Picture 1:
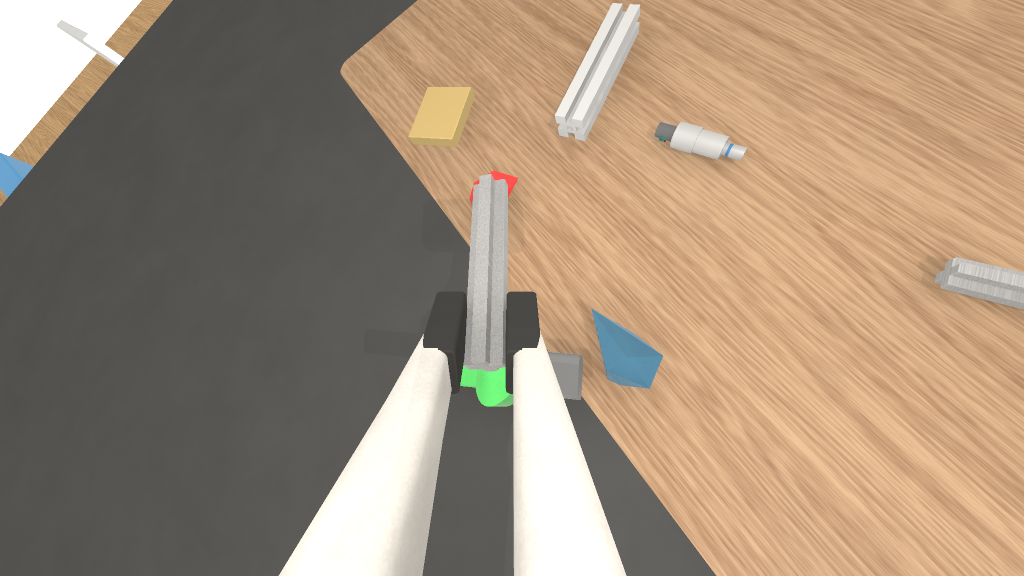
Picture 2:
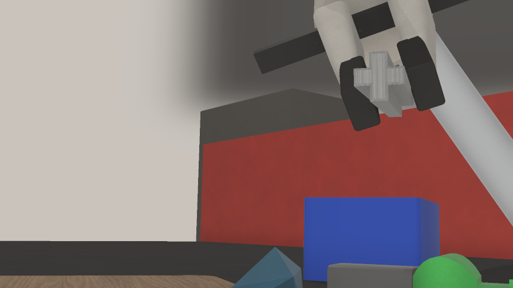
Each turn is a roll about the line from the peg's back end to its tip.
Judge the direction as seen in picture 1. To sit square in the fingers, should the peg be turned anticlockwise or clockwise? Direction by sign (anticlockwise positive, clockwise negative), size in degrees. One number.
-16
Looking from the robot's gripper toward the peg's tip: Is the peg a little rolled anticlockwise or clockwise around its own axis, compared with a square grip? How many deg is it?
16° anticlockwise
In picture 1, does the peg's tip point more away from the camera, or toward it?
away
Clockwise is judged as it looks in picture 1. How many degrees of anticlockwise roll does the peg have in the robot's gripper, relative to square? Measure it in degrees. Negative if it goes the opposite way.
16
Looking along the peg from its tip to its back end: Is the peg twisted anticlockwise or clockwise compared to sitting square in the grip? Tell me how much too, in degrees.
16° clockwise
